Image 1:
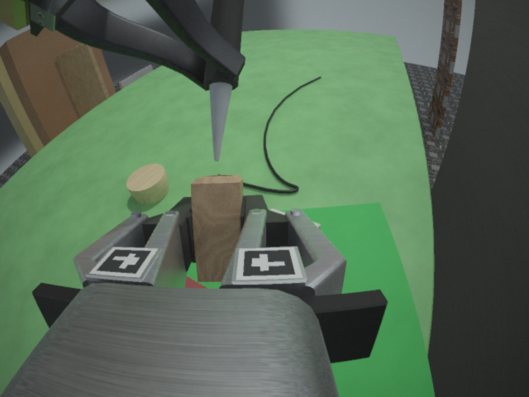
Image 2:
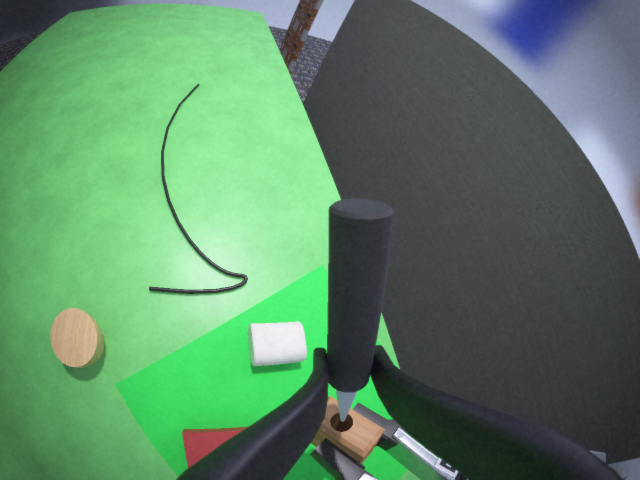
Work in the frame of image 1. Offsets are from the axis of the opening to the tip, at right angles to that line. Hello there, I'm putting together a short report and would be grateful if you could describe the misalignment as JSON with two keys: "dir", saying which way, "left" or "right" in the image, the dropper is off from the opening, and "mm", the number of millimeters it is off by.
{"dir": "left", "mm": 1.4}
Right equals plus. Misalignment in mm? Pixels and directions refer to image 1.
-1.4 mm
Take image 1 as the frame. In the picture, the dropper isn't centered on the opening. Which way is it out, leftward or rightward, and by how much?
Leftward, 1.4 mm
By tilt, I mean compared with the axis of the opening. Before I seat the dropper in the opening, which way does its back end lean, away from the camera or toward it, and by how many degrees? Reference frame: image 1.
Away from the camera, by 3 degrees.
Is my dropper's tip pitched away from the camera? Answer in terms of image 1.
No.
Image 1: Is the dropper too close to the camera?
Yes.
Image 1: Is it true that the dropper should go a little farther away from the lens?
Yes
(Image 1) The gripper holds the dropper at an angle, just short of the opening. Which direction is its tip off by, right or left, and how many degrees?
Left, 4 degrees
